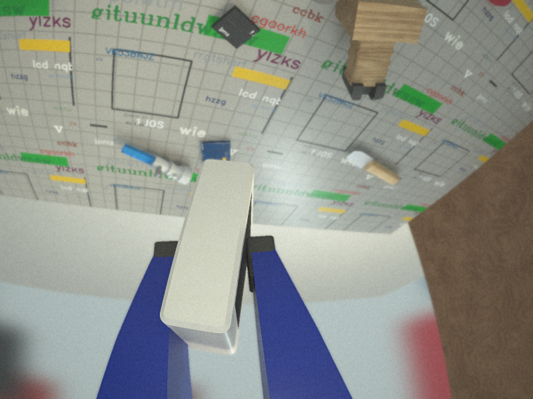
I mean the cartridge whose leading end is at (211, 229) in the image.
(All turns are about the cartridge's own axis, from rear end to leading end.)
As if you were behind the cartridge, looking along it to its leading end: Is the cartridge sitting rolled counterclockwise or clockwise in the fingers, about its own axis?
Counterclockwise

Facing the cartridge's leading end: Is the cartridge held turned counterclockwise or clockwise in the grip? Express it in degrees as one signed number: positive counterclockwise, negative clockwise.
-12

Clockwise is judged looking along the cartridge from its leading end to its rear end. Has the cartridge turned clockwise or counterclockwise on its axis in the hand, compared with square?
Clockwise

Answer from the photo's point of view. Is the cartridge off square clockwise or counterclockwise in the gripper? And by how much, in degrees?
Clockwise, 12 degrees
